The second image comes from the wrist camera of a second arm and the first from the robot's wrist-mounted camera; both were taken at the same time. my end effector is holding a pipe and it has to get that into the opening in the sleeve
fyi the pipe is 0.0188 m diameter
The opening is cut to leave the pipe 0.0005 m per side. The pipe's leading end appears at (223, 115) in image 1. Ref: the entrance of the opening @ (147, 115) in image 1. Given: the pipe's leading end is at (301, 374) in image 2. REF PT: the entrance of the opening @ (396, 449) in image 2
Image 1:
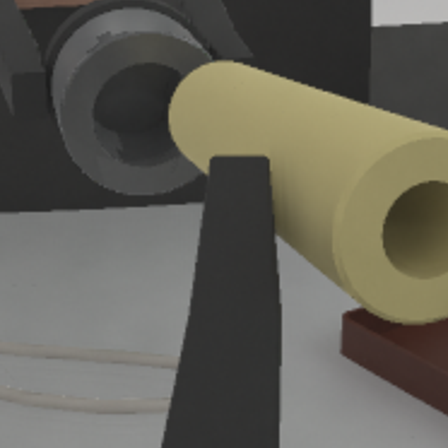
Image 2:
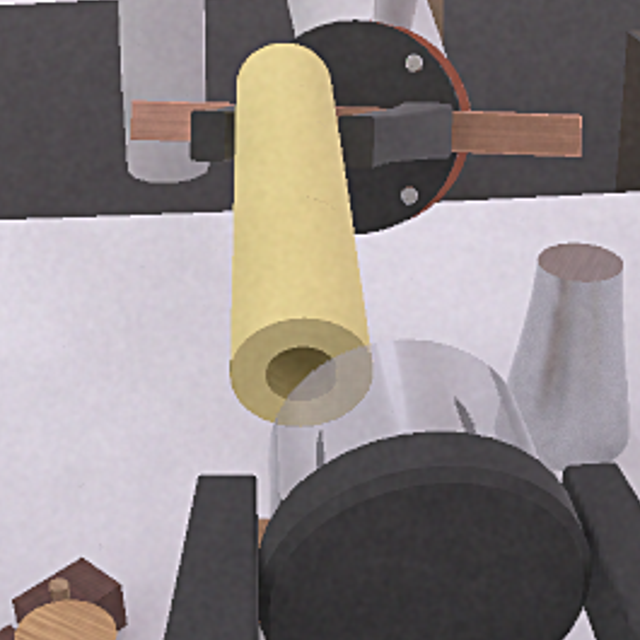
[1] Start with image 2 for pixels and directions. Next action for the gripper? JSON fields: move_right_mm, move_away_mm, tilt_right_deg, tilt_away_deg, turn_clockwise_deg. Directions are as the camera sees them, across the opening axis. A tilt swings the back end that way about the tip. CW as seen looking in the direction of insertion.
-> {"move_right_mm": 10.5, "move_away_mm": 4.8, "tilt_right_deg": -2, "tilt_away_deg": 10, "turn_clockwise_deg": 0}

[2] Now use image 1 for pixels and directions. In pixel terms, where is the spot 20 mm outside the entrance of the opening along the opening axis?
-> (166, 151)

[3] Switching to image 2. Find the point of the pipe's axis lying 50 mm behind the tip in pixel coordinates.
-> (289, 181)

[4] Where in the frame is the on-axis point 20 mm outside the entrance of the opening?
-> (379, 367)

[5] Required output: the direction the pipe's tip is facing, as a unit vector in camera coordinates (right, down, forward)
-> [0.00, 0.48, -0.88]

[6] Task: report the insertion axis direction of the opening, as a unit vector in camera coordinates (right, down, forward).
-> [0.00, 0.32, -0.95]

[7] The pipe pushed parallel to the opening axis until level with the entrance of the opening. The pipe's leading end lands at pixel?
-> (306, 430)

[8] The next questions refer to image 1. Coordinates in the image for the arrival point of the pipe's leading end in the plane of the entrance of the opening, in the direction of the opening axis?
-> (207, 95)
